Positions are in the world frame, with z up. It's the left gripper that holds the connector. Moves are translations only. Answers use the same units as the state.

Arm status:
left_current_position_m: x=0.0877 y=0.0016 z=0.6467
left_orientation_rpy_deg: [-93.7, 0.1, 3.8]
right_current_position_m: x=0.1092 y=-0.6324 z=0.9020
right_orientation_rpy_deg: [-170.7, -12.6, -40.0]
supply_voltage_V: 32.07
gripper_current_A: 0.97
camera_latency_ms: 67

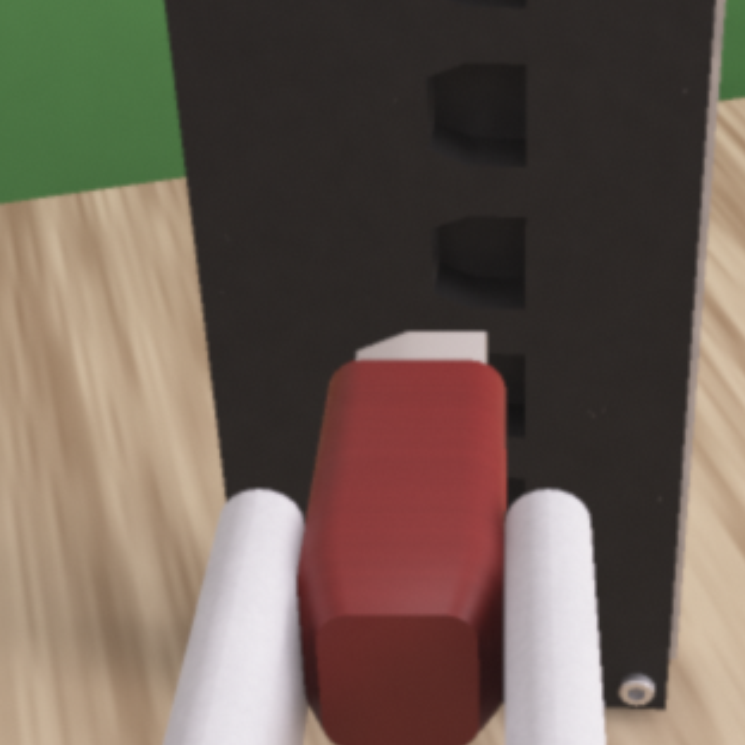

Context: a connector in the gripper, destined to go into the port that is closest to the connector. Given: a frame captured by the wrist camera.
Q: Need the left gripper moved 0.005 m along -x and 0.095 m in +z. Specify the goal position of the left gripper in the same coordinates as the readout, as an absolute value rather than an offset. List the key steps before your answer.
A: Now at x=0.0877 y=0.0016 z=0.6467
Move by x=-0.0050 y=0.0000 z=0.0950
x: 0.0877 - 0.0050 = 0.0827
y: 0.0016 + 0.0000 = 0.0016
z: 0.6467 + 0.0950 = 0.7417
Answer: x=0.0827 y=0.0016 z=0.7417
